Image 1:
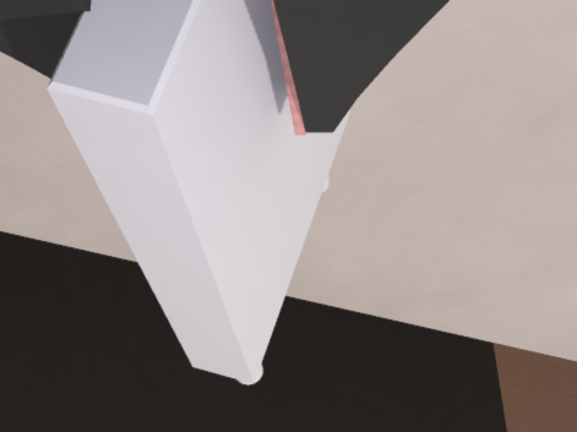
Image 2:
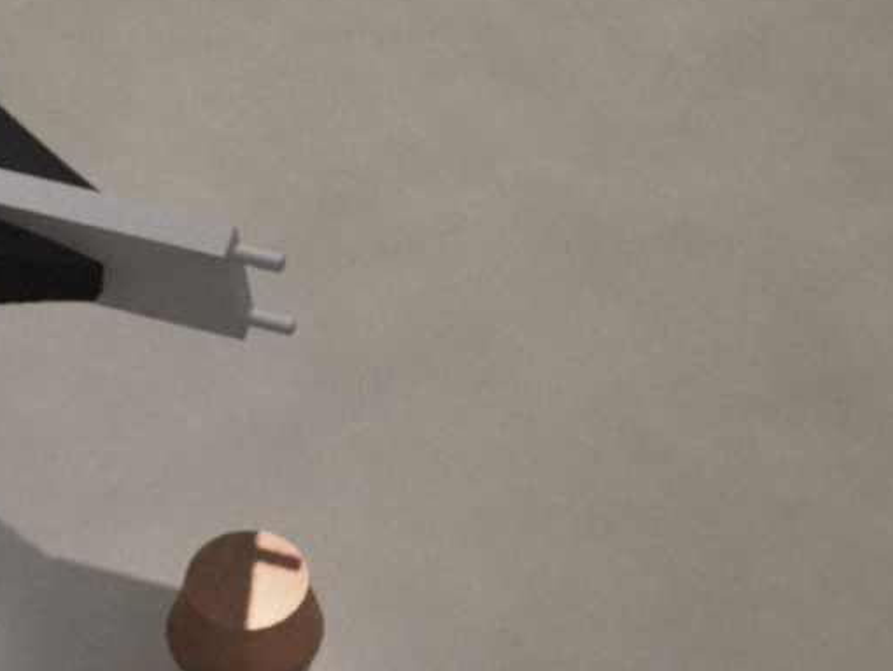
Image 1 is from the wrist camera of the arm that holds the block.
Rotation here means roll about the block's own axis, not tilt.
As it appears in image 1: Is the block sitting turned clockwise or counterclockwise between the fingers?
clockwise
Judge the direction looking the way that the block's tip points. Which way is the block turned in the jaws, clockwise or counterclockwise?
clockwise
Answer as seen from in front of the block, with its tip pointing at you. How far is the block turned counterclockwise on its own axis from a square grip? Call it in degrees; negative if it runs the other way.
17
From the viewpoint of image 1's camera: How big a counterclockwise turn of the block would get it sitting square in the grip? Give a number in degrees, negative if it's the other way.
17
